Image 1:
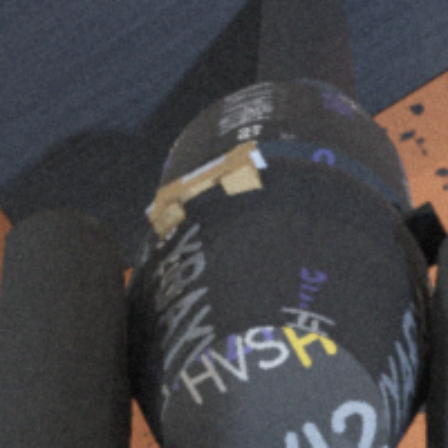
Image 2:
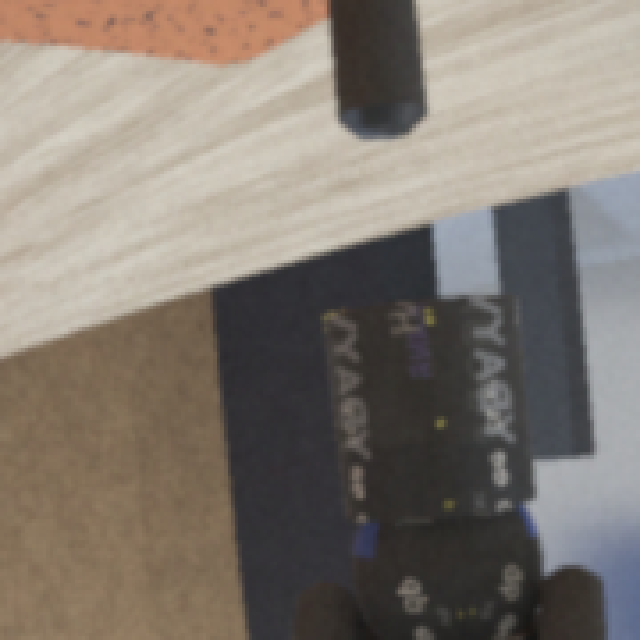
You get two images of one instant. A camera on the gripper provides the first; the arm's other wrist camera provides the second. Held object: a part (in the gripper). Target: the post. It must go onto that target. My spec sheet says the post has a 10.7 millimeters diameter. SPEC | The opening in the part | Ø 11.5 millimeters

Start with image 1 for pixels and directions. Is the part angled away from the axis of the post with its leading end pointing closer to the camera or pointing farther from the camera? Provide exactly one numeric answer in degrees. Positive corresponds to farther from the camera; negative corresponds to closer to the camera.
3
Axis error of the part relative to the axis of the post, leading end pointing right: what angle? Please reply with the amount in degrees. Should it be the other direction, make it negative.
0
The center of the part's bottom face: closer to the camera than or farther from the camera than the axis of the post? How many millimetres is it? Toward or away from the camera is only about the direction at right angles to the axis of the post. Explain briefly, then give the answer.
Image 1: leading end at (284, 205), post at (306, 136)
Image 2: leading end at (419, 306), post at (384, 132)
Let g be the gap along the axis, d the offset away from image 1's camera, and s the offset to the right in image 1
s ≈ -2.1 mm
In image 1 it looks 6.0 mm out along the axis: 0.27 g + 0.96 d + 0.02 s = 6.0
In image 2 it looks 20.1 mm out along the axis: 0.96 g - 0.28 d + 0.05 s = 20.1
Solving: g = 21.1 mm, d = 0.3 mm
Final answer: farther, 0.3 mm
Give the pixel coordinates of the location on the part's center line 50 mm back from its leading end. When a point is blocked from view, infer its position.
(276, 409)
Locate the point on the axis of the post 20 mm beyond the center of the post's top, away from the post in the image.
(308, 198)
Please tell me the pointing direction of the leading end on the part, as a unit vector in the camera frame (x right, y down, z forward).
[0.04, -0.25, 0.97]
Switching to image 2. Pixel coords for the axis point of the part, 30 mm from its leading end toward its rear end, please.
(447, 565)
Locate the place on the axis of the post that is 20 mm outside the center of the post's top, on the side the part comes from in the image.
(400, 299)
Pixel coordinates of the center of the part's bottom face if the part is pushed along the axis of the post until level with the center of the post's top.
(401, 129)
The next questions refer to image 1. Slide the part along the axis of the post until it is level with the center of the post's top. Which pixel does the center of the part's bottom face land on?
(285, 138)
